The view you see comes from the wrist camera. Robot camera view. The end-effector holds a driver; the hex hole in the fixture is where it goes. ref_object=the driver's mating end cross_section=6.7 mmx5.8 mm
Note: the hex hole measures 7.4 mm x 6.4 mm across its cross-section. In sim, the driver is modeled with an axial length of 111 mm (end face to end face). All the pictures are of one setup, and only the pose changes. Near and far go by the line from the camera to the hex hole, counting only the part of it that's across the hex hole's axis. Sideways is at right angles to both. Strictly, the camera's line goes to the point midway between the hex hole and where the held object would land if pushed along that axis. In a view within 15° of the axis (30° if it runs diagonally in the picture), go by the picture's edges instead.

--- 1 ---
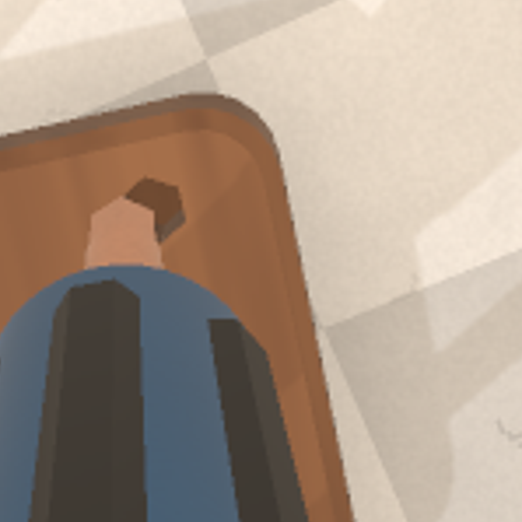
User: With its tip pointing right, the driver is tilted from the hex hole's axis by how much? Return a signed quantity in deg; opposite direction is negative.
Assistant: -4.1
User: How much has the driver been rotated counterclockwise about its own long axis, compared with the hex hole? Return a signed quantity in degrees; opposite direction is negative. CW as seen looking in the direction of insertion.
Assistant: -9.8
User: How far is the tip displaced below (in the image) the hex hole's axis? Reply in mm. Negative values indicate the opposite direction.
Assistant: -3.0
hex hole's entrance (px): (152, 210)
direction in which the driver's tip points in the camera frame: [0.00, -0.36, 0.93]

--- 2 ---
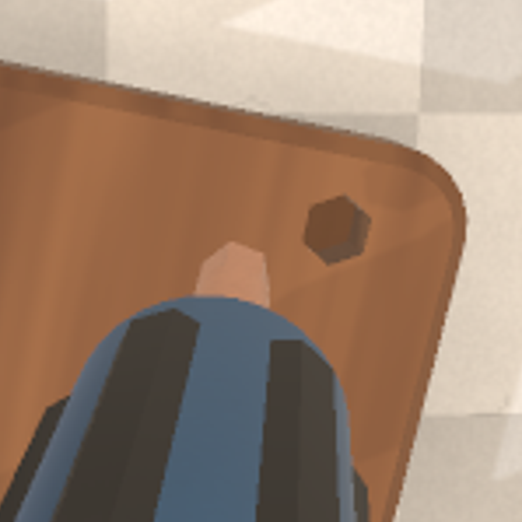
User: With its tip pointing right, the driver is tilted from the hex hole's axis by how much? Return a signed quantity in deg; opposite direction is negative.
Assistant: 10.2
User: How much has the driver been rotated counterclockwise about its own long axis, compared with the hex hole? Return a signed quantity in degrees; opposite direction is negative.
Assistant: 21.4
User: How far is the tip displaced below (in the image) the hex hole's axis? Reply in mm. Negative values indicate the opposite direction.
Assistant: 2.2
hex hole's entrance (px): (336, 229)
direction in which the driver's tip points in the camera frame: [0.11, -0.32, 0.94]

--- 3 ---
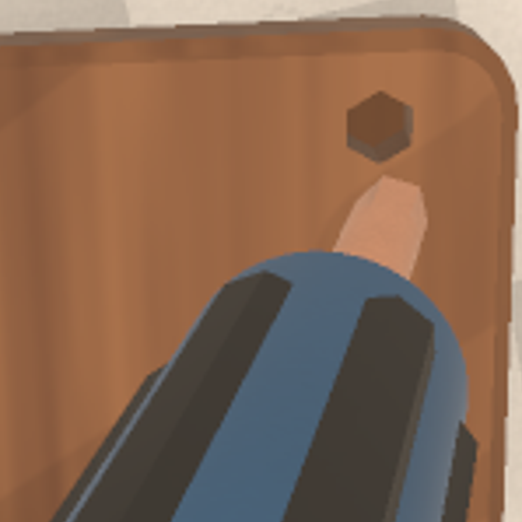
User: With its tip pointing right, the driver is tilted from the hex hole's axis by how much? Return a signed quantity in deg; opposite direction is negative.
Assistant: 11.3
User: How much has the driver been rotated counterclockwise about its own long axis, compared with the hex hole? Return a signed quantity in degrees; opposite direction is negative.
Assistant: 12.9
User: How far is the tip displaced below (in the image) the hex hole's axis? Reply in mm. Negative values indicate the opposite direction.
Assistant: 4.0
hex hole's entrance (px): (379, 127)
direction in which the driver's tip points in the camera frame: [0.25, -0.38, 0.89]

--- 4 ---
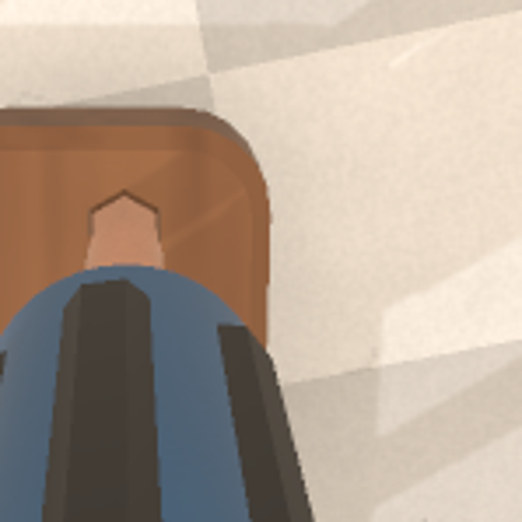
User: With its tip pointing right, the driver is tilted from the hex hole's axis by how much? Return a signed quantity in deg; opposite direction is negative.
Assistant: 0.0
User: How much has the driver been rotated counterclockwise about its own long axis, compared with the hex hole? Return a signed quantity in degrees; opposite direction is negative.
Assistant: 0.0
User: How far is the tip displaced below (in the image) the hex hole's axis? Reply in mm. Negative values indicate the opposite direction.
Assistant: 0.0
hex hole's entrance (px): (124, 228)
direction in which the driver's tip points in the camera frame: [0.00, -0.36, 0.93]

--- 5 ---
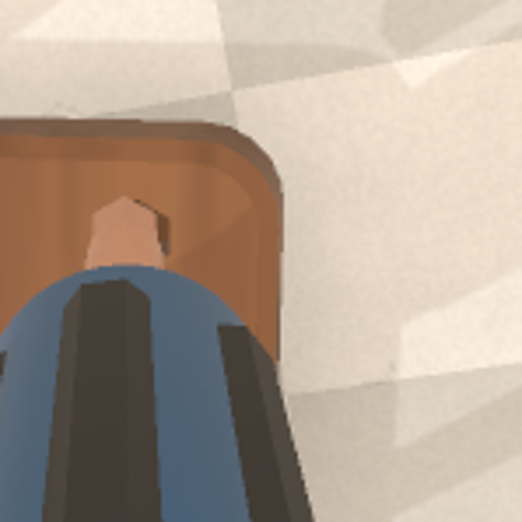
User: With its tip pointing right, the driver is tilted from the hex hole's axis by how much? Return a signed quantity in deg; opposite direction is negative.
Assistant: -7.2
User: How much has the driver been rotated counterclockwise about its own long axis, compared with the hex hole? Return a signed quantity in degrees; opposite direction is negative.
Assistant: 0.0
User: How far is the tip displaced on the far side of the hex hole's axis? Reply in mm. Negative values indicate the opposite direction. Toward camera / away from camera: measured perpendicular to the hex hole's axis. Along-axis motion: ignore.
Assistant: -2.3
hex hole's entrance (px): (136, 236)
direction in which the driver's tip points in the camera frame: [0.00, -0.36, 0.93]

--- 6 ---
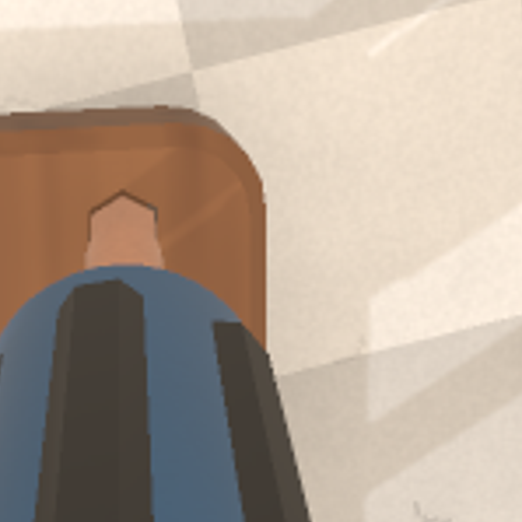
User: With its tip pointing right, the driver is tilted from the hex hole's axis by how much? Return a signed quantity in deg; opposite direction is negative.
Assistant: 5.6
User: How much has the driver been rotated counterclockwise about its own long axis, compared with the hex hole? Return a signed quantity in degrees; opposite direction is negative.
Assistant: 0.5
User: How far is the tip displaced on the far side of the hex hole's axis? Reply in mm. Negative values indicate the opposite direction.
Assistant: 0.0
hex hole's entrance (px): (123, 228)
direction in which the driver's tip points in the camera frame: [0.00, -0.36, 0.93]

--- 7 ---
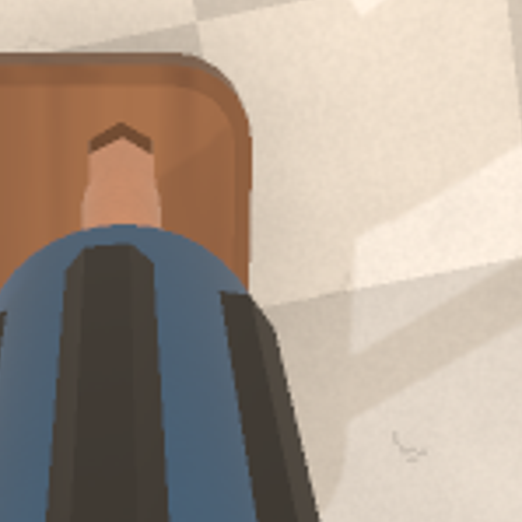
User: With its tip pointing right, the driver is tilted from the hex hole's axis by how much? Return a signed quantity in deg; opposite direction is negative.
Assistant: -0.2
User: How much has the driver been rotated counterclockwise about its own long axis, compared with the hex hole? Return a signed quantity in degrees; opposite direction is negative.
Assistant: -2.2
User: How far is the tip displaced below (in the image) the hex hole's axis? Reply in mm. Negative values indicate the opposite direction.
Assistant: -3.1
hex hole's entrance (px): (120, 157)
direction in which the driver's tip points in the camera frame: [0.00, -0.42, 0.91]

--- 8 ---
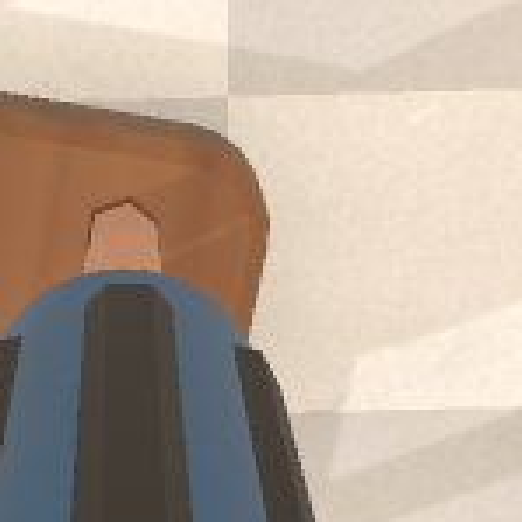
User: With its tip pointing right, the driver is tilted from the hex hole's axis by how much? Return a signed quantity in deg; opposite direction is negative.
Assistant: 0.0
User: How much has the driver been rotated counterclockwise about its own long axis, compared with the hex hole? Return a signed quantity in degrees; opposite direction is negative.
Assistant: 0.0
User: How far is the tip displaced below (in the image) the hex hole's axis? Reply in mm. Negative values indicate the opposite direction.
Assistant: 0.1
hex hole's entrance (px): (122, 234)
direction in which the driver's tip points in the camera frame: [0.00, -0.36, 0.93]
